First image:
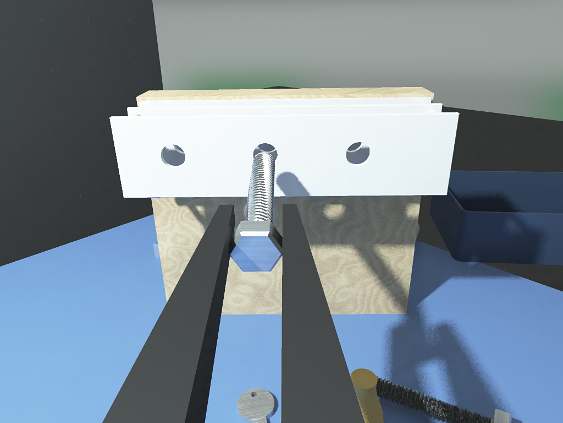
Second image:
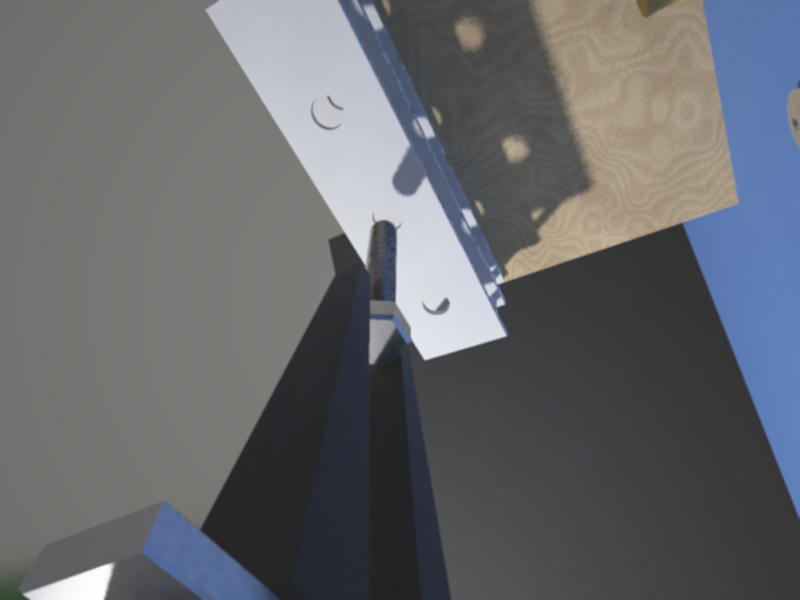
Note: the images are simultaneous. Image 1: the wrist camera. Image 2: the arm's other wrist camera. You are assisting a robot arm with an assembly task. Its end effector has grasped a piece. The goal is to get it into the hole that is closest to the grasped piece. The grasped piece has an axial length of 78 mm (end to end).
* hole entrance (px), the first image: (265, 155)
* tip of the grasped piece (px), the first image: (263, 162)
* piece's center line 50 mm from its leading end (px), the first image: (259, 213)
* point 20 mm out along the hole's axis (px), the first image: (263, 166)
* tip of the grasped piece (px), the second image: (383, 231)
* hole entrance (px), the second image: (387, 218)
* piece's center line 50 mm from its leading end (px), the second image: (379, 292)
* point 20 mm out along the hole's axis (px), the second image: (380, 241)
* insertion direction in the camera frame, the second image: [0.13, -0.59, 0.80]
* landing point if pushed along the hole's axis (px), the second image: (387, 218)
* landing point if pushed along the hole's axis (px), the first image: (265, 155)

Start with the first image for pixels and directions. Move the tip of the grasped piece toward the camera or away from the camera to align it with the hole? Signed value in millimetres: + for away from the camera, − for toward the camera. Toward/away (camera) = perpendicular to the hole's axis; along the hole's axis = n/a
-0.1

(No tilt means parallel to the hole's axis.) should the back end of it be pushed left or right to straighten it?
left

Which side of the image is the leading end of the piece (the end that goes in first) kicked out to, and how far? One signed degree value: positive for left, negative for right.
2°

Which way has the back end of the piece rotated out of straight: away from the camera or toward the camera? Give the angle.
Away from the camera, 8°

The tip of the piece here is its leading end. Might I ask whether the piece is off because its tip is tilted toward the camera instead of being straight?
Yes
